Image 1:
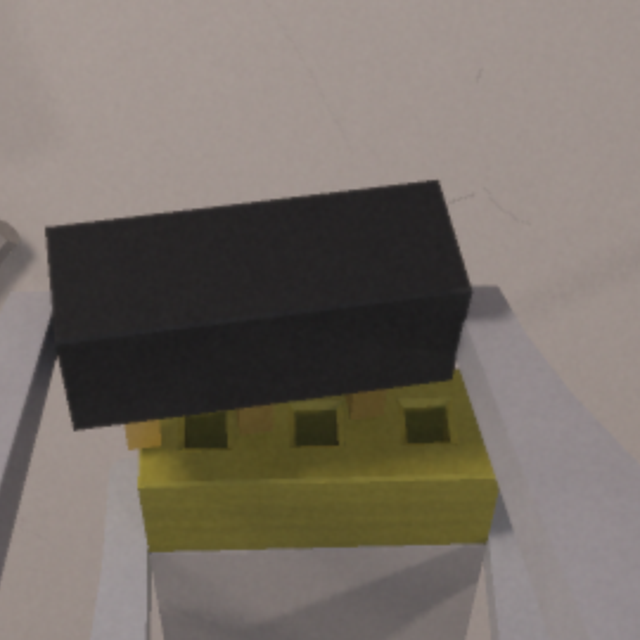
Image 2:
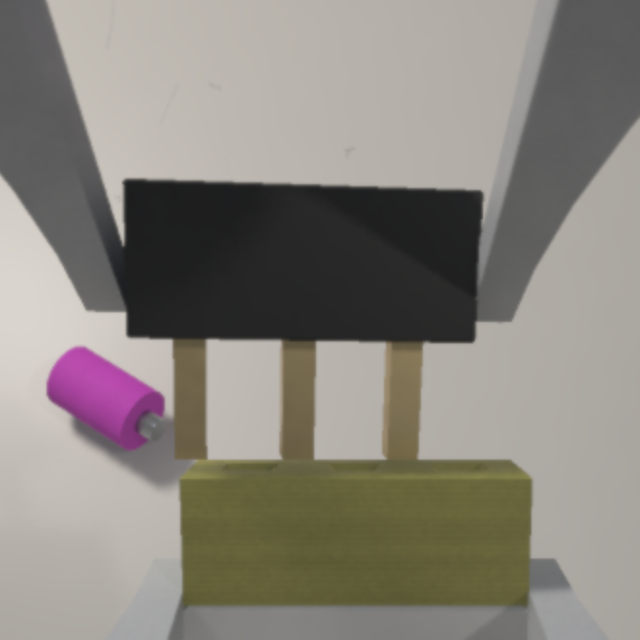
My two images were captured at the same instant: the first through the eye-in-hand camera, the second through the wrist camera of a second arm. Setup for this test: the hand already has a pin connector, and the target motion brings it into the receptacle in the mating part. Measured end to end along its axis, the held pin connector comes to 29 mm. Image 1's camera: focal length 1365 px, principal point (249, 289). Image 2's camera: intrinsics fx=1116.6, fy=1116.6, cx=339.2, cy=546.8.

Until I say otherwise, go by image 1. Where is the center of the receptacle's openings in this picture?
(316, 424)

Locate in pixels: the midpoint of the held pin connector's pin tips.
(254, 418)

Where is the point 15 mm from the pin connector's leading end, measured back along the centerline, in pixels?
(254, 343)

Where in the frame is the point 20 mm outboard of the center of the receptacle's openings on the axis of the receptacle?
(318, 309)

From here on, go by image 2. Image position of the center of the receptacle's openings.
(355, 466)

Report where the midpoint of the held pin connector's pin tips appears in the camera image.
(296, 456)

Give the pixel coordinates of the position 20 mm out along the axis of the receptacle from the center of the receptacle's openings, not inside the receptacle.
(355, 287)

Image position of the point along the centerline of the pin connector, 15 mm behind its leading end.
(298, 322)

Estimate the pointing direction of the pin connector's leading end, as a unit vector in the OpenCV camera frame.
[-0.03, 0.96, 0.26]

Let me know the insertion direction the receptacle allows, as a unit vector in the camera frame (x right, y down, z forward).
[0.00, 0.98, 0.20]

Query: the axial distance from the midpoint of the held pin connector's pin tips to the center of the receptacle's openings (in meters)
0.001

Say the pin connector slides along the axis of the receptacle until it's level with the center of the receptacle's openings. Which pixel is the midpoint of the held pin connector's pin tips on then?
(296, 466)

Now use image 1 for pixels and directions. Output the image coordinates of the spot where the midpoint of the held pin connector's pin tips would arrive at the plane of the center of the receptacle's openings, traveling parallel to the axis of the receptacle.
(254, 424)

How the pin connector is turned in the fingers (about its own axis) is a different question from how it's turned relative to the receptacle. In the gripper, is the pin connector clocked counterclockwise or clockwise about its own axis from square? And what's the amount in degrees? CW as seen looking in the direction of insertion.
8° counterclockwise

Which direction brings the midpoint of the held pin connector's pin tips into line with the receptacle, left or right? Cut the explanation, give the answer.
Right

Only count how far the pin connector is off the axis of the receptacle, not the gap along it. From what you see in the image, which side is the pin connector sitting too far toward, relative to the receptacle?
The left

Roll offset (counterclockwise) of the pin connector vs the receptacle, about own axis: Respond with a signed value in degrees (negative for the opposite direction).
+8

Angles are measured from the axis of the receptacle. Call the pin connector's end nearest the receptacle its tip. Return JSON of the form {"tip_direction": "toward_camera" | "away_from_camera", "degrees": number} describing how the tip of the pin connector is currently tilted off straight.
{"tip_direction": "away_from_camera", "degrees": 4}

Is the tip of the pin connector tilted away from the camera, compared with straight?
Yes

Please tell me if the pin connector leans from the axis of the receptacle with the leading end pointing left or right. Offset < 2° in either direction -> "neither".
neither

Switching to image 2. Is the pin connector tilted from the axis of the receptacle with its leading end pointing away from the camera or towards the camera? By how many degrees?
4° away

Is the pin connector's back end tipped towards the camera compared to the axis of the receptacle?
Yes

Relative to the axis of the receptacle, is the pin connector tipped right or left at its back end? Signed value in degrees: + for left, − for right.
-1

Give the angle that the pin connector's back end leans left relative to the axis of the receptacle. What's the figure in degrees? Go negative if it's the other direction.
-1
